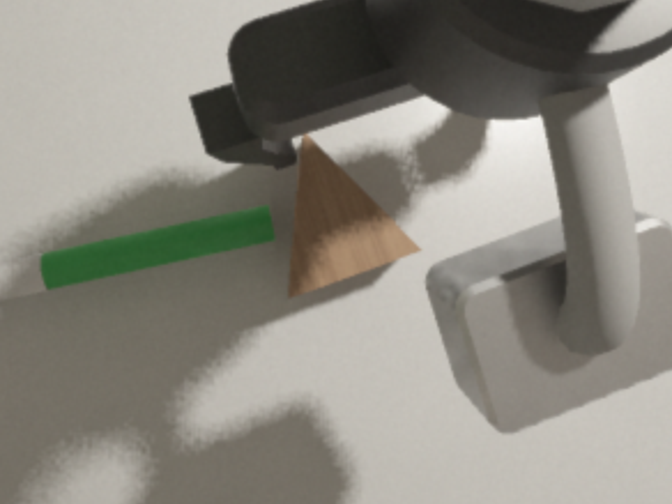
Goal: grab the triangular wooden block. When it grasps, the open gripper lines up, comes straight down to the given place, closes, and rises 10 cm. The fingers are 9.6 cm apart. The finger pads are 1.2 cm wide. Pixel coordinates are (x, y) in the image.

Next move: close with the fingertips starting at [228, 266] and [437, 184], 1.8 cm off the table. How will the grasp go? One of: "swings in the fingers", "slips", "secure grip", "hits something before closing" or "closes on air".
secure grip
